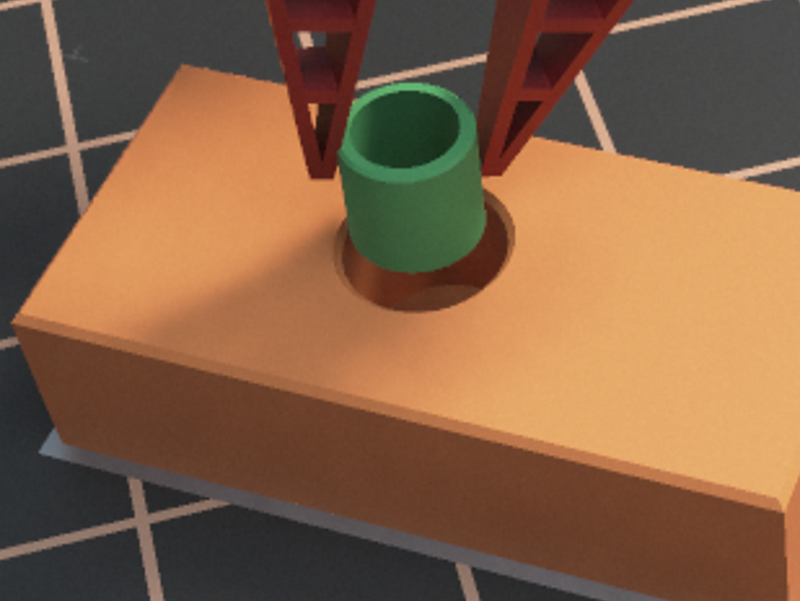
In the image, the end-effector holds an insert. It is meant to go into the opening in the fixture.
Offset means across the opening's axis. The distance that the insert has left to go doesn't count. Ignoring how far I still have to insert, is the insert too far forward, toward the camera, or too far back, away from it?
It's too far back.

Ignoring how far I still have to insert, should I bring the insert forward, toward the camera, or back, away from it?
I should bring it forward.

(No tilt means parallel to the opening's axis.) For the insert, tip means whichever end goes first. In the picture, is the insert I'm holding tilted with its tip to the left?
Yes

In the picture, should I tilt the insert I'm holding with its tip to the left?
No
